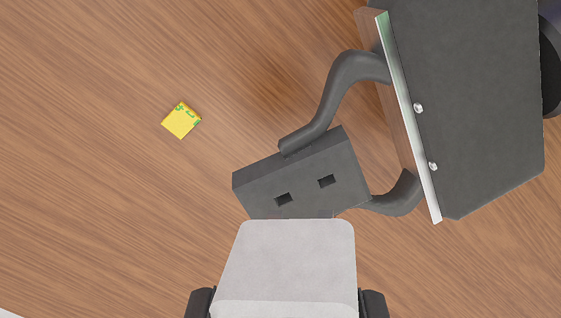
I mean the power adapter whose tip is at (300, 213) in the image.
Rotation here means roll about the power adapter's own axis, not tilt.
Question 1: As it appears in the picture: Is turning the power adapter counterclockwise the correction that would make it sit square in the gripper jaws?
No
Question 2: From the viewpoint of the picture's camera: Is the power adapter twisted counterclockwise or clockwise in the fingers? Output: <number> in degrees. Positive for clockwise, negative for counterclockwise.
-7
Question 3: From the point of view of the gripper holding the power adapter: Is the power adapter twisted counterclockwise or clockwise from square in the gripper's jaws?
Counterclockwise
